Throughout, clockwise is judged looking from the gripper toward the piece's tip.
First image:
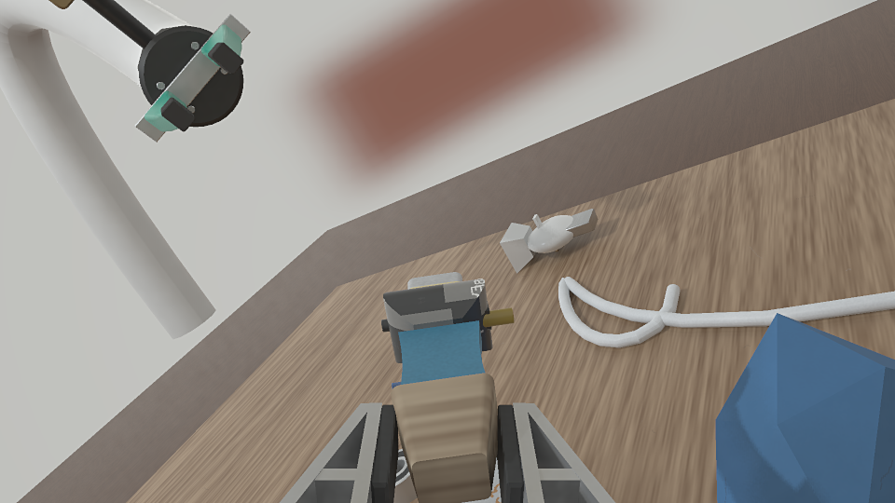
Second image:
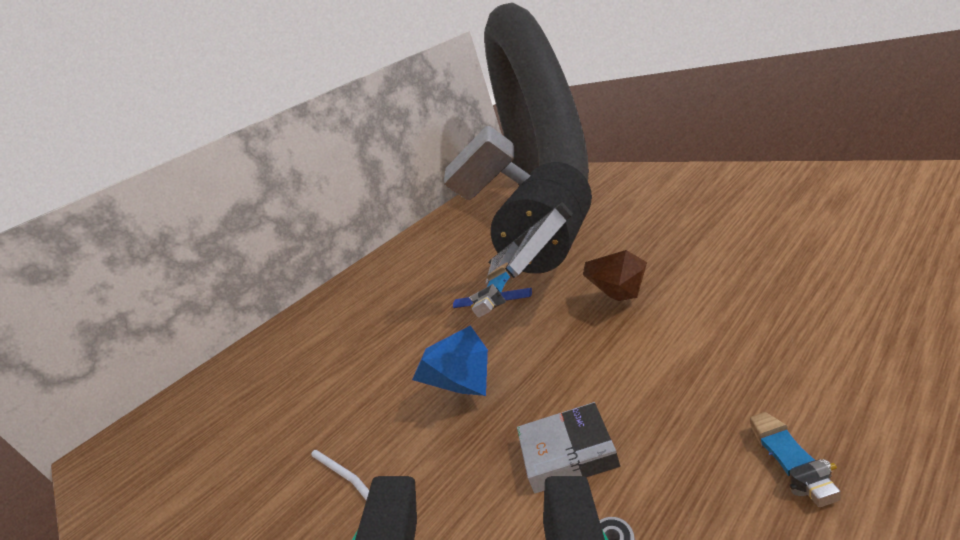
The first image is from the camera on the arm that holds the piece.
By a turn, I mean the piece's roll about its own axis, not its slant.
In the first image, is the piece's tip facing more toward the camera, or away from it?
Away
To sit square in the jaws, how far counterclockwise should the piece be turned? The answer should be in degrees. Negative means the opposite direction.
-8
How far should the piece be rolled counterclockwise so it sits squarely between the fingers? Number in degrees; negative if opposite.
-8
